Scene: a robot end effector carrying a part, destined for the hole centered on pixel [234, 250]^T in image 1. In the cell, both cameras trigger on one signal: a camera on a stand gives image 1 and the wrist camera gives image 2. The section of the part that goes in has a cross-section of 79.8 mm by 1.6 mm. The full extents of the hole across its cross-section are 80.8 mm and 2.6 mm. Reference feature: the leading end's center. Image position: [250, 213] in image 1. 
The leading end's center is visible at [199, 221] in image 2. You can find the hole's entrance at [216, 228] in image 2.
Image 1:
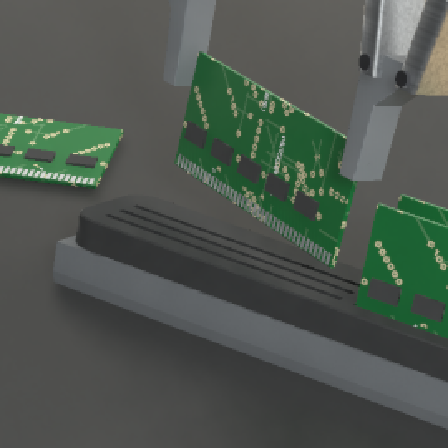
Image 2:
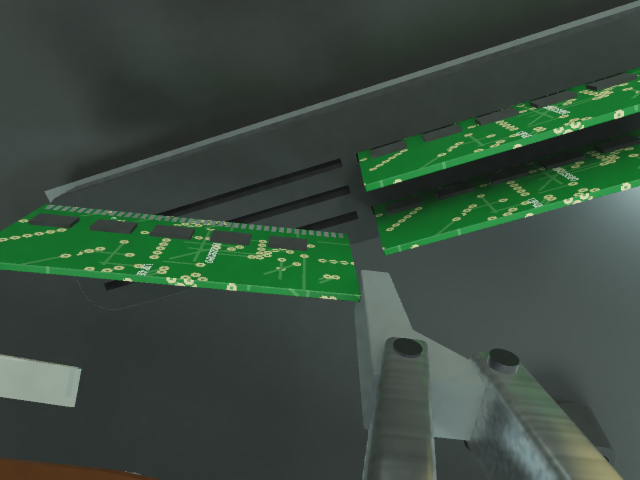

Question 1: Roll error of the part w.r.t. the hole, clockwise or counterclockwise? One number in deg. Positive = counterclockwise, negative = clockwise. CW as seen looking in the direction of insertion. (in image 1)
-24
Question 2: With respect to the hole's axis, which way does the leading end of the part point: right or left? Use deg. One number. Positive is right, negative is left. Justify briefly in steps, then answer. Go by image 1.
Leading end at [250, 213]
30 mm back along its center line: [273, 119]
If it were straight, that would be at [268, 117]
The difference has a component of 5.3 px right
At about 3.43 px/mm, that's 5.3 / 3.43 = 1.5 mm
Its back end leans asin(1.5 / 30) = 3° that way, so its leading end points left
Answer: -3
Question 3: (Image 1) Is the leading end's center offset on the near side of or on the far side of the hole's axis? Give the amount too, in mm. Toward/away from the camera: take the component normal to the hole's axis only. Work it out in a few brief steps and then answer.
Image 1: leading end at [250, 213], hole at [234, 250]
Image 2: leading end at [199, 221], hole at [216, 228]
Let g be the gap along the axis, d the offset away from image 1's camera, and s the offset to the right in image 1
s ≈ 2.7 mm
In image 1 it looks 11.9 mm out along the axis: 0.95 g + 0.31 d = 11.9
In image 2 it looks -4.8 mm across the axis (right is positive): -0.97 d + 0.24 s = -4.8
Solving: g = 10.7 mm, d = 5.6 mm
Answer: far side, 5.6 mm
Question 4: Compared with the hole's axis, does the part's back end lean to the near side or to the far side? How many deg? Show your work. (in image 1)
Leading end at [250, 213]
30 mm back along its center line: [273, 119]
If it were straight, that would be at [268, 117]
The difference has a component of 0.5 px to the near side
At about 0.82 px/mm, that's 0.5 / 0.82 = 0.6 mm
Its back end leans asin(0.6 / 30) = 1° that way, so its leading end points to the far side
Answer: near side, 1°
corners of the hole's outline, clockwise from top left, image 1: [120, 211], [125, 210], [352, 291], [349, 293]
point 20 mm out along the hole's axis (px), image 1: [246, 187]
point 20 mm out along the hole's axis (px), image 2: [199, 256]
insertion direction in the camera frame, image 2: [0.02, -0.38, 0.93]
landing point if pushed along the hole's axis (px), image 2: [208, 209]
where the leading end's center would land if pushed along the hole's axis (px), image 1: [244, 246]
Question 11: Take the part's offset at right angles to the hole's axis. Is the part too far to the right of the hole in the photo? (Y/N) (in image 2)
N
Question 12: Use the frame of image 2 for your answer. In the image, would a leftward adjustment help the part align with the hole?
No
